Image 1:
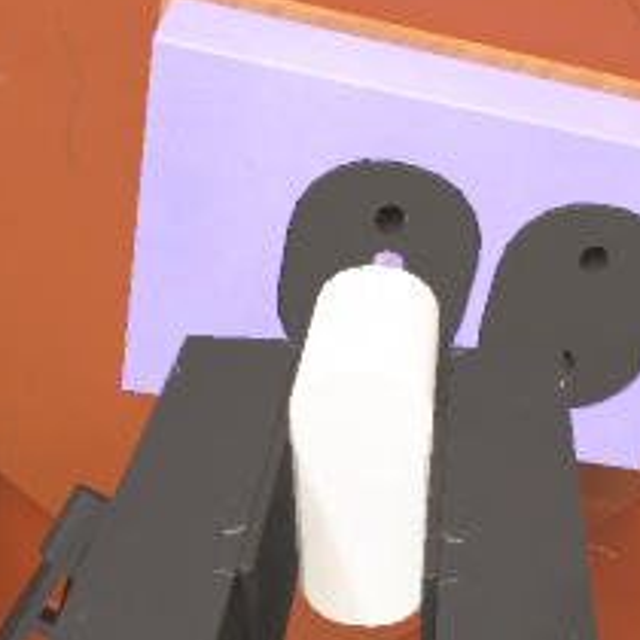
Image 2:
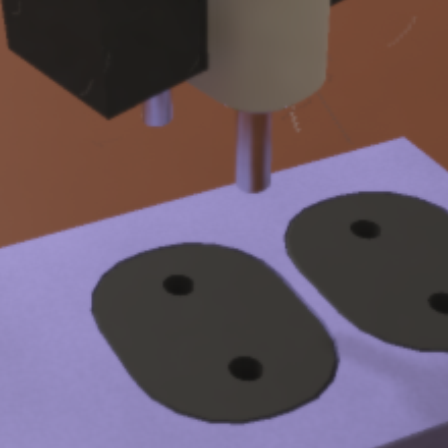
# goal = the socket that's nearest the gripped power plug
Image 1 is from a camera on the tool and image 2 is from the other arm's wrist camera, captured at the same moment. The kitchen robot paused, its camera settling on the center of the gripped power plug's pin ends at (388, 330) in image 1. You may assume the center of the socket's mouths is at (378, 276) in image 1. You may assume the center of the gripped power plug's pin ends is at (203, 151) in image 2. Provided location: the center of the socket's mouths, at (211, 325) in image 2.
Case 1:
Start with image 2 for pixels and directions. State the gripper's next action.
Swing the gripped power plug's tail end 4° right and 4° away from the camera, pivoting on its tip. Roll it 12° clockwise, as seen from its tail end. Move the gripped power plug 3.0 mm right and 4.0 mm toward the camera. Then guide it straight in.
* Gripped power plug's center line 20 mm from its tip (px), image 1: (376, 410)
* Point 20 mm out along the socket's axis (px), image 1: (381, 338)
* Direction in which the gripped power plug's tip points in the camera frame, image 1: [0.02, -0.57, 0.82]
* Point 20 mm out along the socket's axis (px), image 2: (221, 212)
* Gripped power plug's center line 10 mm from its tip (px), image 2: (201, 88)
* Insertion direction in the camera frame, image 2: [0.04, 0.81, 0.58]
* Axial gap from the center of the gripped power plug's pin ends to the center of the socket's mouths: 26.9 mm
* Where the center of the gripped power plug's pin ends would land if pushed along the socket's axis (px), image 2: (191, 304)
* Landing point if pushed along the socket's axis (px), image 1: (382, 246)
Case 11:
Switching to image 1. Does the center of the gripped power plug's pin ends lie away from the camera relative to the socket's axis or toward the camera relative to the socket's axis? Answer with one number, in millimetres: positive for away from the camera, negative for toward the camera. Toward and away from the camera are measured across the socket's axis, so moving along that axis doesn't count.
-4.9
